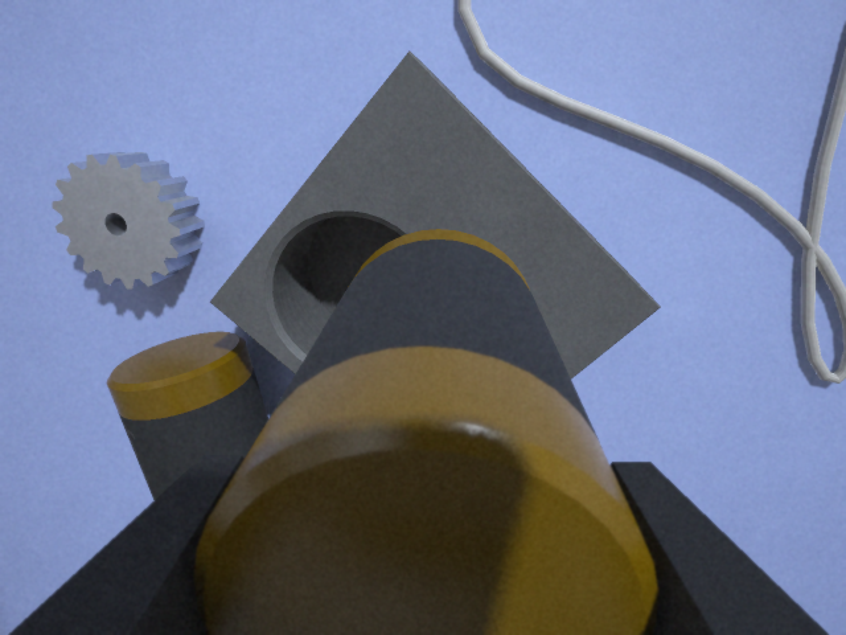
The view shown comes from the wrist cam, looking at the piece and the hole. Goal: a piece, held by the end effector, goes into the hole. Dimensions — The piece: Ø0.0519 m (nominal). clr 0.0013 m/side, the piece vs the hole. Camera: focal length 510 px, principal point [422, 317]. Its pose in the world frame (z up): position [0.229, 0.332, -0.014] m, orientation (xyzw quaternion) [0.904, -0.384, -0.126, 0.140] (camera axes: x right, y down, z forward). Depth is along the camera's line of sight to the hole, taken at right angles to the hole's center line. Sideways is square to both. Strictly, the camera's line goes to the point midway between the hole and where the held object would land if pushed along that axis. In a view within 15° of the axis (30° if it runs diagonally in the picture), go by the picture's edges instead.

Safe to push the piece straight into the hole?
Not yet. Tilt the piece's tail end 4° left, pivoting on its leading end. Shift the piece 26.0 mm left and 16.8 mm farther from the camera. Then push it straight in.
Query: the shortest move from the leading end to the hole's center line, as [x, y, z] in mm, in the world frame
[-23.2, 20.5, 0.0]
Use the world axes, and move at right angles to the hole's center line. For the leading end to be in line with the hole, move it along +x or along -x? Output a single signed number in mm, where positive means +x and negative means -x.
-23.2
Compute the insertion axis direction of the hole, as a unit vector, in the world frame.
[0.00, 0.00, -1.00]
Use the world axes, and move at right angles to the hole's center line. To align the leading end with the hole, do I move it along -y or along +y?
+y
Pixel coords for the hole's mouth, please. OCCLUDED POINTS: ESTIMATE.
[350, 301]
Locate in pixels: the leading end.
[438, 320]
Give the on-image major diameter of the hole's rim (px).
168
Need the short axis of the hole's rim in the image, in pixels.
153
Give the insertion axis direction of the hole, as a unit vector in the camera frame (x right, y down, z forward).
[0.12, -0.35, 0.93]
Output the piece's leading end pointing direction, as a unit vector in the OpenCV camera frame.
[0.05, -0.37, 0.93]
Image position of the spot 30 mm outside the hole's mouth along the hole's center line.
[323, 336]
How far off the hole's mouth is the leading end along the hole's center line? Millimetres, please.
22.4 mm
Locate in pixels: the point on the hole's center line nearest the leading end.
[331, 326]
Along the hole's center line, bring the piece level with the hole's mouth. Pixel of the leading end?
[445, 295]
